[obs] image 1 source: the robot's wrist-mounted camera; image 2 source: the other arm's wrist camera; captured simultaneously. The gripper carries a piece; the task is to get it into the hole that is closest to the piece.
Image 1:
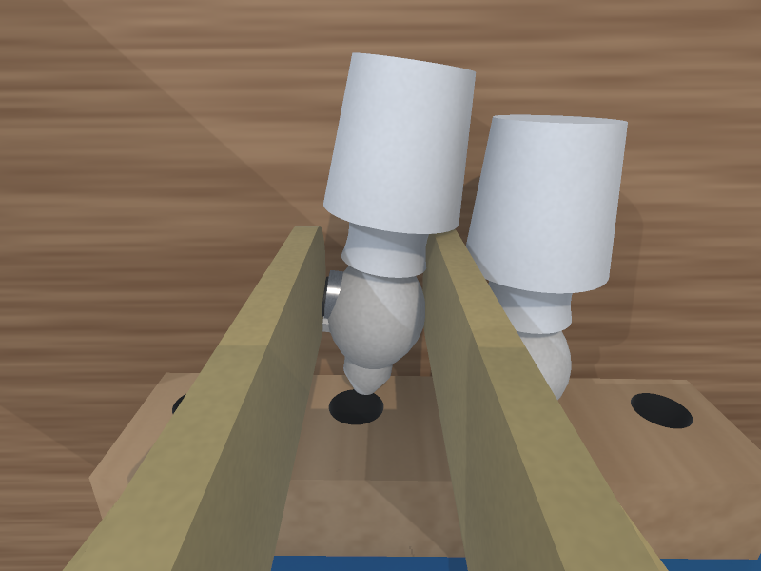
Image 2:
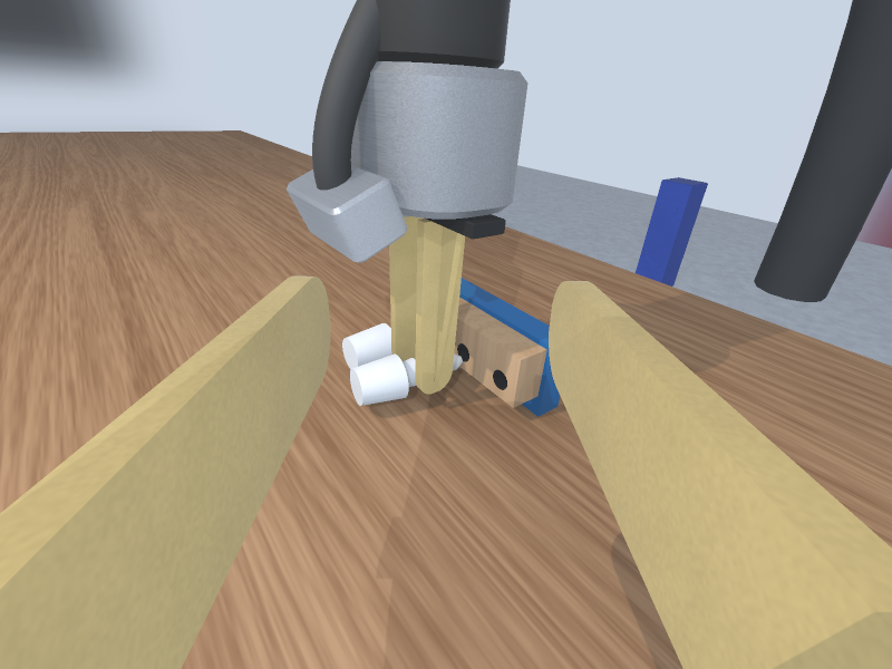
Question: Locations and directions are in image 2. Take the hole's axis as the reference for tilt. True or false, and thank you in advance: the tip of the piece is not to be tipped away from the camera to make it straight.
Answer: False

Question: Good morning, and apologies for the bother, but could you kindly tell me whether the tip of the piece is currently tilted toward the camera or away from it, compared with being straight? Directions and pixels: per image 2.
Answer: Toward

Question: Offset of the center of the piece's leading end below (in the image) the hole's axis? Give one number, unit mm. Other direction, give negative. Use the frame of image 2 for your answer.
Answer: 3.3

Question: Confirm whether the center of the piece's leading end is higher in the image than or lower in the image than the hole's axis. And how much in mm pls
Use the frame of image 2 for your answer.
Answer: lower, 3.3 mm

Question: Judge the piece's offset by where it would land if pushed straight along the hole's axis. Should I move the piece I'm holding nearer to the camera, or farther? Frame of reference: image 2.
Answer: I should move it nearer.

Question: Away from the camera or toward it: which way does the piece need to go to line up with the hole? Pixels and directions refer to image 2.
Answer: toward

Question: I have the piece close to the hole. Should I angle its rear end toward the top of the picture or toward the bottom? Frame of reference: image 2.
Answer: Bottom

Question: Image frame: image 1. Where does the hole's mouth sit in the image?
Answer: (356, 406)

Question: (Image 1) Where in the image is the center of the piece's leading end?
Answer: (364, 387)

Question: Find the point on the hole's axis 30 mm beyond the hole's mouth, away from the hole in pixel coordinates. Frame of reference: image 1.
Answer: (356, 268)

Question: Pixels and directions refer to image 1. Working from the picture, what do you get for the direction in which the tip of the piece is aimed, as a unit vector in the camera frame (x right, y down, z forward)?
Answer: [-0.14, 0.90, 0.40]

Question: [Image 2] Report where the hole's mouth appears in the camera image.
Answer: (463, 352)

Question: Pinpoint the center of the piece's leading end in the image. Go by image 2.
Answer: (460, 359)

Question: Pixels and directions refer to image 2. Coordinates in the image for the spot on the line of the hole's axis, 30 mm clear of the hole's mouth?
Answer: (419, 368)

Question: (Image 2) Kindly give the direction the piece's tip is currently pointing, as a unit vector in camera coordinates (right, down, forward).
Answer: [0.87, -0.20, 0.45]

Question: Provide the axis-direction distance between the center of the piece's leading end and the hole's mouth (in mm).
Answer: 0.4 mm

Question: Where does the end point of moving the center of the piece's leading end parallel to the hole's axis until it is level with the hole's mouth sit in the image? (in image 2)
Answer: (460, 359)

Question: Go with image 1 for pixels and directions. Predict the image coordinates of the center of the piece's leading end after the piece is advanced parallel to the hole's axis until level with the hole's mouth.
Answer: (364, 389)

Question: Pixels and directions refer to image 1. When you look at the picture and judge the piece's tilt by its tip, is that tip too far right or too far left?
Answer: The tip is too far left.

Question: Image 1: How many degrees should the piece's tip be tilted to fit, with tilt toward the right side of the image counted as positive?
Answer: 7°
